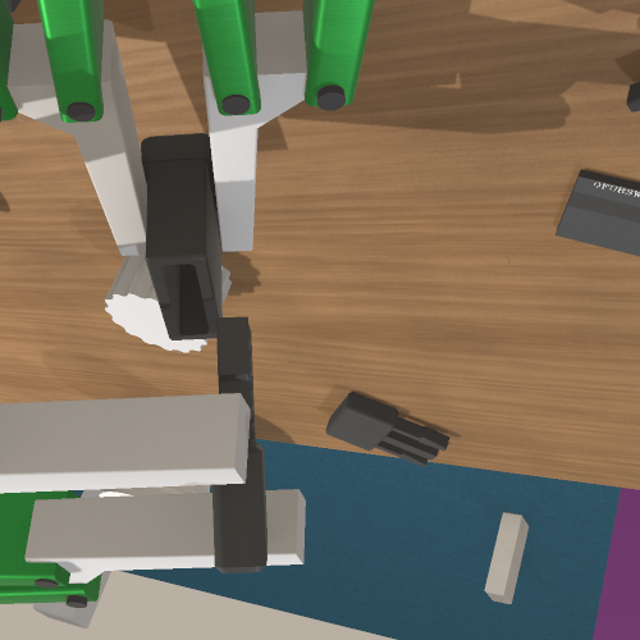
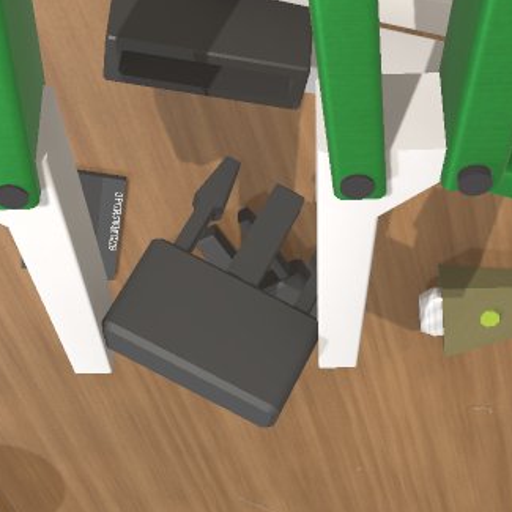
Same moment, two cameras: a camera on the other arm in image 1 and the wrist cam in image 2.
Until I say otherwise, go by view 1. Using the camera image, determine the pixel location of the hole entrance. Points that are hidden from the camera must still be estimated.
(186, 302)

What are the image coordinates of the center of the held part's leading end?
(234, 324)

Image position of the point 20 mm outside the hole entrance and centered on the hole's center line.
(186, 394)

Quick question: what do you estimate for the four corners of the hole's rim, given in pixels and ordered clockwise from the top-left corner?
(160, 265), (194, 263), (210, 334), (179, 335)

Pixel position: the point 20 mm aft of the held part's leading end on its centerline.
(239, 439)

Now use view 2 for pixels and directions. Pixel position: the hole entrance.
(205, 75)

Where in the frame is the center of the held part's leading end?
(288, 196)

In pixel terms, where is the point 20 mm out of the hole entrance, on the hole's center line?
(194, 174)

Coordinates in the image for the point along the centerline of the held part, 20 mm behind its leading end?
(239, 283)

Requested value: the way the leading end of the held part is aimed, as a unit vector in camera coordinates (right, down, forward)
[0.42, -0.81, 0.42]

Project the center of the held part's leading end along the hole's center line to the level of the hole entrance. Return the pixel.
(293, 128)

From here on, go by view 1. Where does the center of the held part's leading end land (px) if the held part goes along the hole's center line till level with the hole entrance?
(233, 254)

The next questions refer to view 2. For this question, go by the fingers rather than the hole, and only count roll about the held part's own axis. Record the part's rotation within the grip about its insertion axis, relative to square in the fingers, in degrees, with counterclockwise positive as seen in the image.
-15°

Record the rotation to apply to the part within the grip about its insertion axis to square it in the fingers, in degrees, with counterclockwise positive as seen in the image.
+15°

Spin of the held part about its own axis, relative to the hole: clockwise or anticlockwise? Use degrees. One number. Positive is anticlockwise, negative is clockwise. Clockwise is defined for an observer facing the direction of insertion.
-2

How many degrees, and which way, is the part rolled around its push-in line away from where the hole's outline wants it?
2° clockwise.

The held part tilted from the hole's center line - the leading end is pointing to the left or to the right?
Right

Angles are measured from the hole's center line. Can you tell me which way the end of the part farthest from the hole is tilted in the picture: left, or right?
Left

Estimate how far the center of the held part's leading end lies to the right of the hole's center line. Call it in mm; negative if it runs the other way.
+16.2

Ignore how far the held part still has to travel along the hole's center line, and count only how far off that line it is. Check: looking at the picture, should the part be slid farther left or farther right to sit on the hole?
Farther left

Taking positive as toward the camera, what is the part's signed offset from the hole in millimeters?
-12.2 mm

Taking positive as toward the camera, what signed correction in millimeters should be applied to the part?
+12.2 mm

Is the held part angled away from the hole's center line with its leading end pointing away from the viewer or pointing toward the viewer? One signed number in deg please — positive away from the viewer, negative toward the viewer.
+3

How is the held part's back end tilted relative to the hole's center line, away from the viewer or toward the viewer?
Toward
